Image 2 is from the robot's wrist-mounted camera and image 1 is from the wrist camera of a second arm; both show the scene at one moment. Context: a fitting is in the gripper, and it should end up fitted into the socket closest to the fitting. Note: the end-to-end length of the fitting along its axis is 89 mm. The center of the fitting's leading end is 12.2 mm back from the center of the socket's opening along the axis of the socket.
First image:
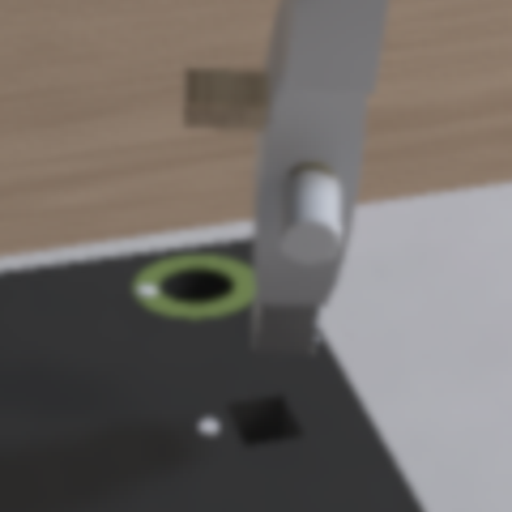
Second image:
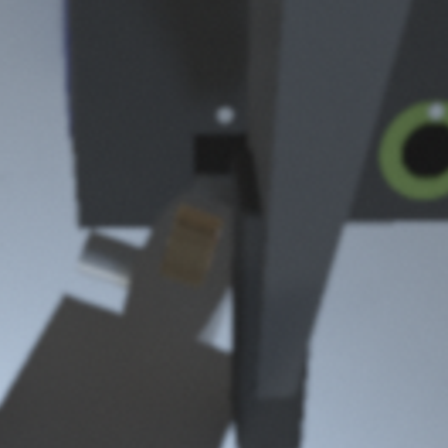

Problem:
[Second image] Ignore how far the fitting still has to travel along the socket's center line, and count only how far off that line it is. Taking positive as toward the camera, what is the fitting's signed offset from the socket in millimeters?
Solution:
-1.3 mm

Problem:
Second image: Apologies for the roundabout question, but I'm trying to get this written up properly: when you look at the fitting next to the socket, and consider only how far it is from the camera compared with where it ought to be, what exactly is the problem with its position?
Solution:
It's too far from the camera

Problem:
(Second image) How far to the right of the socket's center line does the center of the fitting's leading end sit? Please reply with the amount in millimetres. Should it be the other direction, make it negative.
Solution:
-1.8

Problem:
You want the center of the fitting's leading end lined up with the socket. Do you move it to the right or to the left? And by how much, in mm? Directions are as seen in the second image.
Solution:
right, 1.8 mm

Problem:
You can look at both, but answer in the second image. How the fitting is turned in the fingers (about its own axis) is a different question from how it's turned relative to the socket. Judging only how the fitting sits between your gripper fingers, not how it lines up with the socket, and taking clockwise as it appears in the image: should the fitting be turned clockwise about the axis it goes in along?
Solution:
No

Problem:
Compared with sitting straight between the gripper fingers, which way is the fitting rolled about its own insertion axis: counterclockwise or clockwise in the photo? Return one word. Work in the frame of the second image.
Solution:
clockwise

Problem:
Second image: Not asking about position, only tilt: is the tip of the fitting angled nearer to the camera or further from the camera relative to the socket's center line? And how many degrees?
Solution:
further, 5°

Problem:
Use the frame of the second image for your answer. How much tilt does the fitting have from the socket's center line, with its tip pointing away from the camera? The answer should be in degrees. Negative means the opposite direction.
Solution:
5

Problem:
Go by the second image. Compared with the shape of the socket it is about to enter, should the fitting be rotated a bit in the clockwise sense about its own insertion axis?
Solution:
No

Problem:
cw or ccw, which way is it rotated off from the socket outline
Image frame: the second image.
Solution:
cw

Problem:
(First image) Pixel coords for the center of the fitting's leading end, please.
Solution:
(284, 324)

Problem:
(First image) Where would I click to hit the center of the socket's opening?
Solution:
(264, 420)

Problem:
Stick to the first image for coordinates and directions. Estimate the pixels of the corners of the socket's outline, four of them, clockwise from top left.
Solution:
(224, 403), (282, 394), (304, 436), (244, 446)

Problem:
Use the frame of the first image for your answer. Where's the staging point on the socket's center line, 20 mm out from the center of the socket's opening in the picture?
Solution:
(266, 255)

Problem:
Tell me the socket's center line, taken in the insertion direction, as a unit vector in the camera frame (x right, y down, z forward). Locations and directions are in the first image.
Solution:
[-0.04, 0.96, 0.29]

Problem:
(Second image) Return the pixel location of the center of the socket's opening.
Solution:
(223, 154)

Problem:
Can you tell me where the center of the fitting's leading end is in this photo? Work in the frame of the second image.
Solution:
(222, 202)

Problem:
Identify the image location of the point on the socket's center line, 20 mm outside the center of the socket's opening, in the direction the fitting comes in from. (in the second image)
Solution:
(238, 215)

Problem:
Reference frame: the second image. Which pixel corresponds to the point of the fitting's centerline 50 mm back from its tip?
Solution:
(138, 381)

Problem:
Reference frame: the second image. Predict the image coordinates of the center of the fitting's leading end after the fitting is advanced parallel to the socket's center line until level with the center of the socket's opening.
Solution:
(213, 165)

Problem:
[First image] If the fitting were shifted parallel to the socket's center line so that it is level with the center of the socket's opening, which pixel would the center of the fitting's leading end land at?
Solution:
(282, 424)
